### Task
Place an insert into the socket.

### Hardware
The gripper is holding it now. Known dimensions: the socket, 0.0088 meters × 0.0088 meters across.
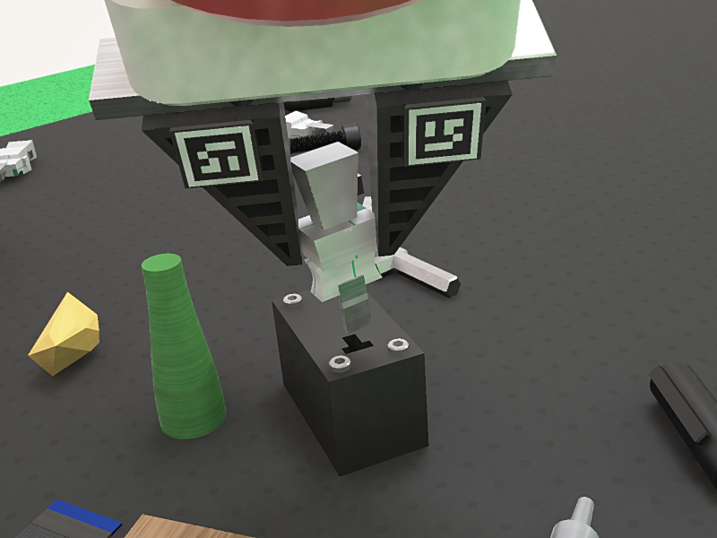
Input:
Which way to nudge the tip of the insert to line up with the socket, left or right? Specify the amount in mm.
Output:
0 mm
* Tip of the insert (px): (353, 323)
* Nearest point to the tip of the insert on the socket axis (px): (351, 315)

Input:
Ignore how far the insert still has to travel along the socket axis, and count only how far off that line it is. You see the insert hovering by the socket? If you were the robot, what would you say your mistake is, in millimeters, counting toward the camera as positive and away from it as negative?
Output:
+5 mm

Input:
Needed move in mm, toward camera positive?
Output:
-5 mm

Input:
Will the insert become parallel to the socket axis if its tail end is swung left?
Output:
No

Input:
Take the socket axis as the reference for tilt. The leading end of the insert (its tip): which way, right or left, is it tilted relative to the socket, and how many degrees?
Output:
Right, 5°
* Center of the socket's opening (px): (354, 342)
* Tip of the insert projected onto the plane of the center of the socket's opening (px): (356, 351)
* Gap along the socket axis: 9 mm
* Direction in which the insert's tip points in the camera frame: [0.15, 0.86, 0.48]

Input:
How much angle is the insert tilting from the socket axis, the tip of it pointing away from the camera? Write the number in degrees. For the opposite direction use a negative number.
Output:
1
